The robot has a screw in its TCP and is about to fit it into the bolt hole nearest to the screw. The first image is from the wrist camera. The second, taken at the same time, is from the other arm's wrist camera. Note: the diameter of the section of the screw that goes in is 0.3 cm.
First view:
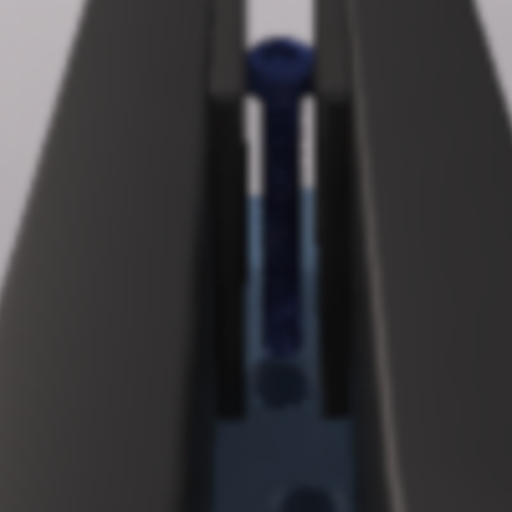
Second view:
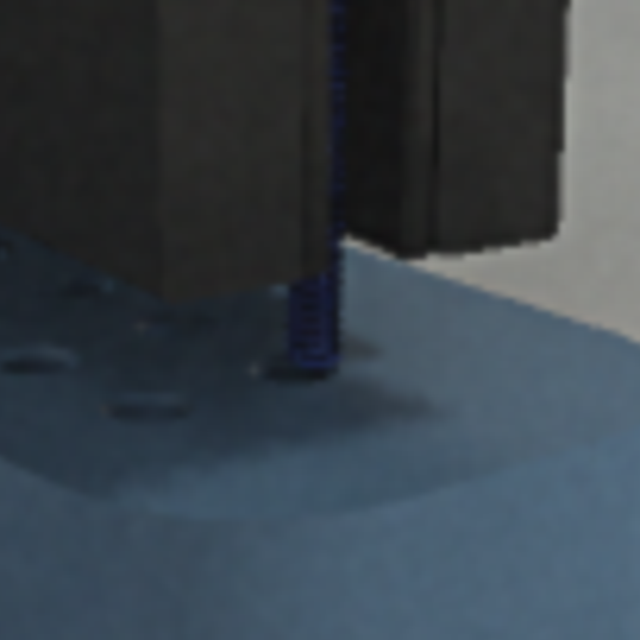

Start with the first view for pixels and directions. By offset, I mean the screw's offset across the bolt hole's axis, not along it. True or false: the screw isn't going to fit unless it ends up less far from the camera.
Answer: True
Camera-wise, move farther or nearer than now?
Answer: Nearer
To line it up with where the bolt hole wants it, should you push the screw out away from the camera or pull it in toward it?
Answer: Pull in
